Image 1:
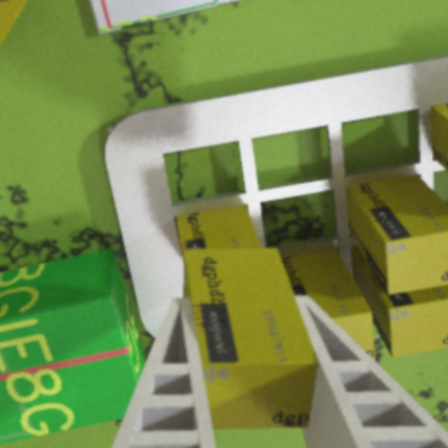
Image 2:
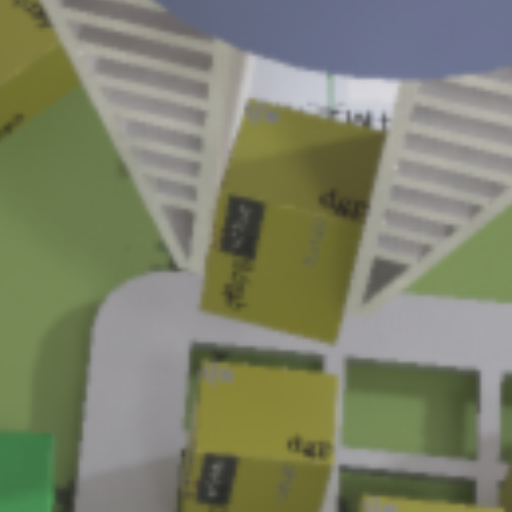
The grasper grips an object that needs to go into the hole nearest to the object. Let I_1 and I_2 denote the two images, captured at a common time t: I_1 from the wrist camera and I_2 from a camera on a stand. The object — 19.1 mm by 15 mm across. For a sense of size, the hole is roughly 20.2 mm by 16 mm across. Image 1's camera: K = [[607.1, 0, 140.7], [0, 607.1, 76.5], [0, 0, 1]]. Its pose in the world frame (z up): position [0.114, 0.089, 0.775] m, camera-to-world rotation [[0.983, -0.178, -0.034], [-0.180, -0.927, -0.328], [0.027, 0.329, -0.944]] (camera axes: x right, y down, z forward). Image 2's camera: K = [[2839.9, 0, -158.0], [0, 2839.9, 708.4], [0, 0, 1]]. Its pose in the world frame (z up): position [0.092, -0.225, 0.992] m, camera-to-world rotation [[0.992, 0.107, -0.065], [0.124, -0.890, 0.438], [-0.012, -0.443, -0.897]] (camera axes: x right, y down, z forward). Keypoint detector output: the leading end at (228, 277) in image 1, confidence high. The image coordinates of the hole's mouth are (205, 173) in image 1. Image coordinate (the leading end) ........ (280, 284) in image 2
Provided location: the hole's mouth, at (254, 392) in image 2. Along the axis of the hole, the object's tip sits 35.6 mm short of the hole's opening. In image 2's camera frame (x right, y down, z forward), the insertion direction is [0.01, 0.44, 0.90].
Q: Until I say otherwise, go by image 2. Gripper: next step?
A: Swing the object's tail end 2.7° further from the camera, pivoting on its leading end. Roll it 10.7° anticlockwise, as seen from its tail end. Move the object 5 mm further from the camera. Then push it straight in.
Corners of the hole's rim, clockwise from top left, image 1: (162, 153), (239, 140), (246, 193), (172, 206)
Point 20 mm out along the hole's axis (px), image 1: (215, 215)
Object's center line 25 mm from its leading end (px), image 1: (251, 376)
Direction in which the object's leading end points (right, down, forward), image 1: [-0.03, -0.37, 0.93]
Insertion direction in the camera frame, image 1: [-0.03, -0.33, 0.94]
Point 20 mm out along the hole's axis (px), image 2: (271, 316)
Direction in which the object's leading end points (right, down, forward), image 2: [0.03, 0.40, 0.92]
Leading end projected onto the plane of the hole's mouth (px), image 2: (249, 422)
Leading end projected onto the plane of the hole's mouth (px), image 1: (206, 191)
